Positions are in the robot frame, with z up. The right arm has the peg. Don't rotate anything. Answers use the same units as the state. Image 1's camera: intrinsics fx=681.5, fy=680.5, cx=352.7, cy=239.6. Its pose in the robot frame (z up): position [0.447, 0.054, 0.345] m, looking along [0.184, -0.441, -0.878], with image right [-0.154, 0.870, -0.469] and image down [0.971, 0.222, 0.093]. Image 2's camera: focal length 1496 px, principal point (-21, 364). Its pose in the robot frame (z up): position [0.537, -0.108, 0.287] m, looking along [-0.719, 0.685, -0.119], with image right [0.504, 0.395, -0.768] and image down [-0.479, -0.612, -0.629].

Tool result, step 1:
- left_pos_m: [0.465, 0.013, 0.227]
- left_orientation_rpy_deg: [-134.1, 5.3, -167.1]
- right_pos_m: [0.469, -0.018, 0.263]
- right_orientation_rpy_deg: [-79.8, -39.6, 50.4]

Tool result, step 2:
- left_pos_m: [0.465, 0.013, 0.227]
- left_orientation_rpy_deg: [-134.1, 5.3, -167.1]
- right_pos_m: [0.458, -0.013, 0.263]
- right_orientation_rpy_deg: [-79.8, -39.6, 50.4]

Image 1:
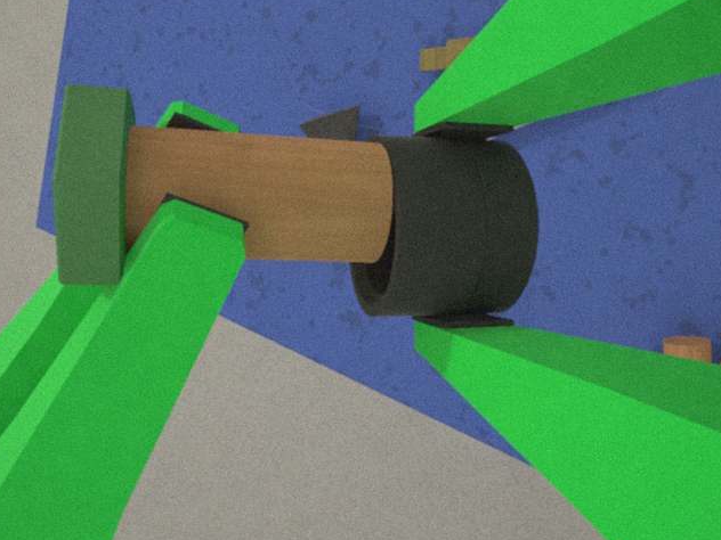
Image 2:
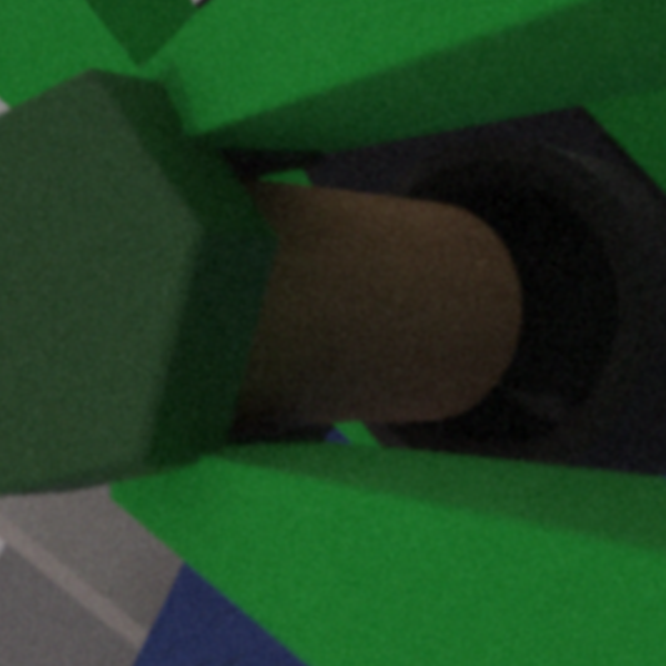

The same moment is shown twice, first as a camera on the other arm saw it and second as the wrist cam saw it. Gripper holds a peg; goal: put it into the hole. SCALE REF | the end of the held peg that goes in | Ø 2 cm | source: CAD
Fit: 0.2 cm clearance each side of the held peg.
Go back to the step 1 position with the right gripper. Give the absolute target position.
[0.469, -0.018, 0.263]
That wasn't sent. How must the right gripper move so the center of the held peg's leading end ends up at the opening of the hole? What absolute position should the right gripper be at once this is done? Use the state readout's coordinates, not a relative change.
[0.463, -0.014, 0.260]
